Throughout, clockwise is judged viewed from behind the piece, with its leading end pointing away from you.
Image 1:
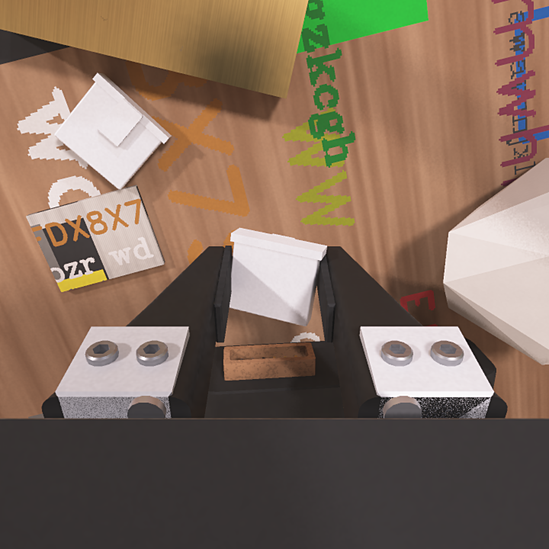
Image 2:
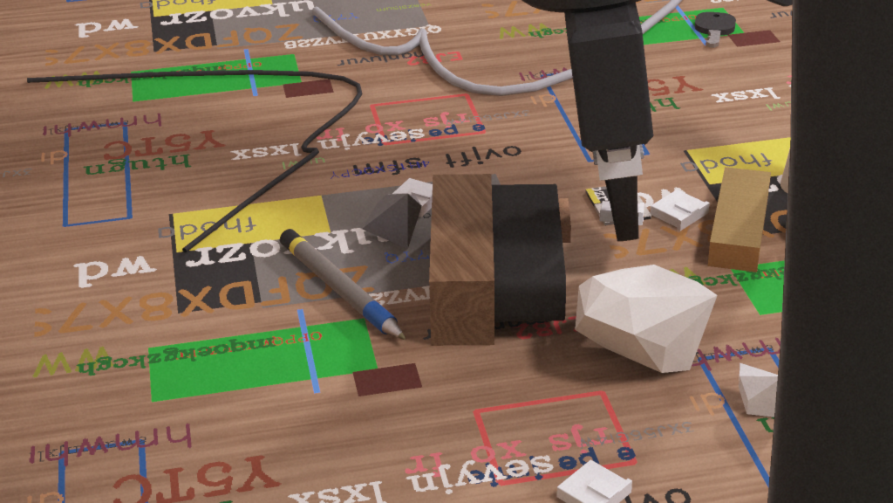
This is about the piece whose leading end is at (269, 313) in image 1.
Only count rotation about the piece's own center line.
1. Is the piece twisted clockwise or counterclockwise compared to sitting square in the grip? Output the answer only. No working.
clockwise

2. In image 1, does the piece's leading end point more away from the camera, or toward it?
away

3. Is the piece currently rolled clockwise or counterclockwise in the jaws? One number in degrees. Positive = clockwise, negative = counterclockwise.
16
